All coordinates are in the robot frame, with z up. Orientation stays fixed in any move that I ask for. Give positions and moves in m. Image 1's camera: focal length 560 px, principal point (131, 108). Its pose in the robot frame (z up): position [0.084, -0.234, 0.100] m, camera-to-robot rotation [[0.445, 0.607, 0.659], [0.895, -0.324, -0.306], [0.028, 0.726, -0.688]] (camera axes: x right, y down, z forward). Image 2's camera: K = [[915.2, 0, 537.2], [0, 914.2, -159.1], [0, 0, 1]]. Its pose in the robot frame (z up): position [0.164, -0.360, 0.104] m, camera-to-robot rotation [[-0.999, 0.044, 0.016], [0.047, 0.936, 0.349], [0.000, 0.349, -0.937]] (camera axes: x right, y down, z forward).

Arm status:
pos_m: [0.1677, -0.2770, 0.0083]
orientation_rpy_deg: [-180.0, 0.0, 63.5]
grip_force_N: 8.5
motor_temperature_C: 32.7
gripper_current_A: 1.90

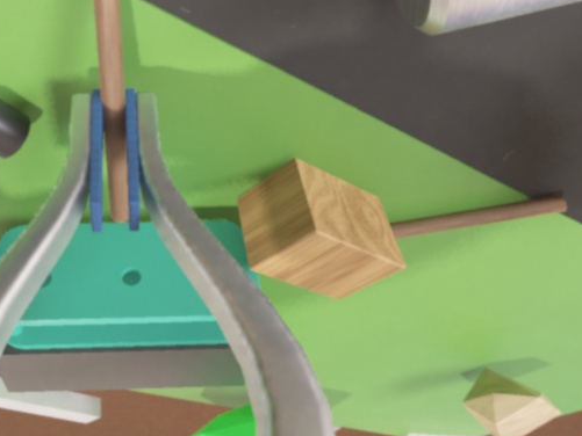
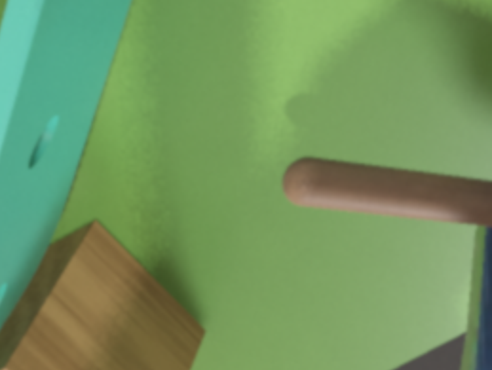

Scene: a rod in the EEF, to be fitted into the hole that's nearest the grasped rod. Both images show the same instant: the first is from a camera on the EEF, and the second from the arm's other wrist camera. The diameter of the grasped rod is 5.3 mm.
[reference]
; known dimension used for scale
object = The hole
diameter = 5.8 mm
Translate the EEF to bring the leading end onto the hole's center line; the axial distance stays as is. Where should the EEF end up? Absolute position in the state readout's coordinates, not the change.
[0.1689, -0.2746, 0.0117]

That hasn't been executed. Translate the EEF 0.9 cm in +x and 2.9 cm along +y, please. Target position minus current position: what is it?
[0.0090, 0.0290, 0.0000]
